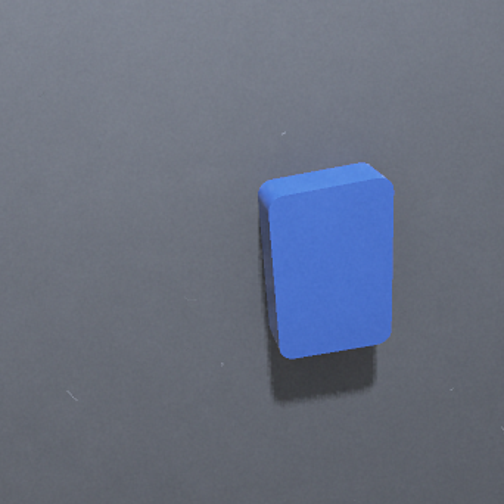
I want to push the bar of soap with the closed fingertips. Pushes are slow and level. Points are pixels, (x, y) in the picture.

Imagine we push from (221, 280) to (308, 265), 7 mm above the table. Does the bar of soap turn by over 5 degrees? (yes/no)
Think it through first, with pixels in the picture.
In the picture, it goes mostly right.
The center of mass is at (325, 264). Projected to the push's height, it's at (322, 260).
The push's line passes through the center of mass.
Pushing right, through the center of mass, slides it with almost no turn.
Answer: no
